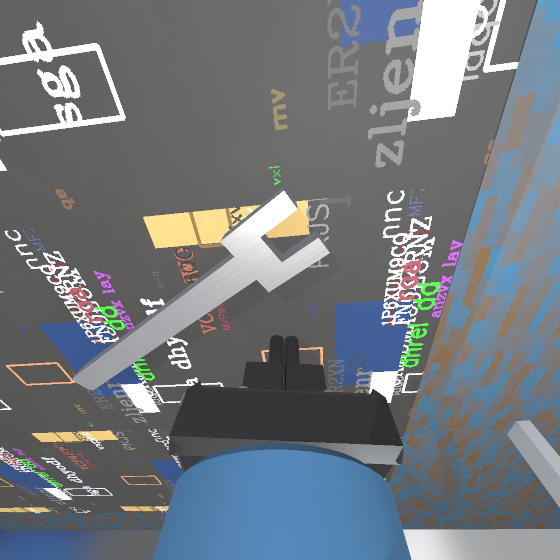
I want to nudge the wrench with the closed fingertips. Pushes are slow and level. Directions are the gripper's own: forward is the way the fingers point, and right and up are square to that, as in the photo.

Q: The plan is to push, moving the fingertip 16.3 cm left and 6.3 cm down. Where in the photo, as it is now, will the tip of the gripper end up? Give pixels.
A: (61, 392)

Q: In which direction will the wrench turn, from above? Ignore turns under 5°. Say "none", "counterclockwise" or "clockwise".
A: none
